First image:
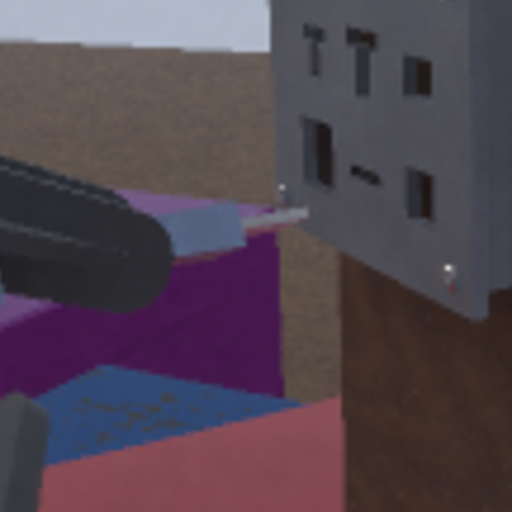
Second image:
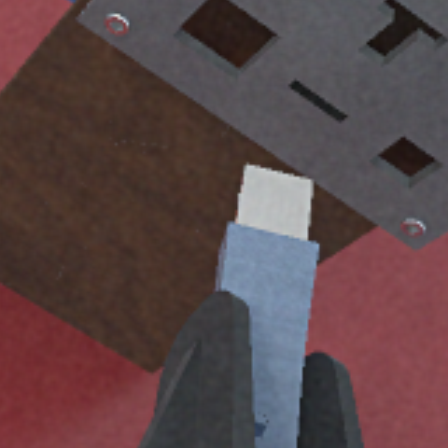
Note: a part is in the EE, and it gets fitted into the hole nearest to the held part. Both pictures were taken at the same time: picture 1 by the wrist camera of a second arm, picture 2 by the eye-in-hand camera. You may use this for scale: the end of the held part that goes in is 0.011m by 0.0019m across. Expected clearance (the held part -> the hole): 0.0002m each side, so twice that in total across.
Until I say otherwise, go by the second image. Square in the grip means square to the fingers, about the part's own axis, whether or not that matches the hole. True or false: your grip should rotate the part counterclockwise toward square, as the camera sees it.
False
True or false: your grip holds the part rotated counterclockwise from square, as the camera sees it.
True
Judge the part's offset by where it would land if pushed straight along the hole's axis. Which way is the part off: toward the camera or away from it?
Away from the camera, 4.9 mm.
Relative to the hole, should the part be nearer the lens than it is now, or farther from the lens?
Nearer
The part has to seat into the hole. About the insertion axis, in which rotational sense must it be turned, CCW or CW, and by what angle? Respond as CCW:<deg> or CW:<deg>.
CW:23
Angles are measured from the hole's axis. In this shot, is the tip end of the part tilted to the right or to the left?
It's tilted to the left.
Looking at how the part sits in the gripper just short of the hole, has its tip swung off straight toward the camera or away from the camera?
Its tip has swung 3° toward the camera.
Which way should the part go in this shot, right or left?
It should go right.
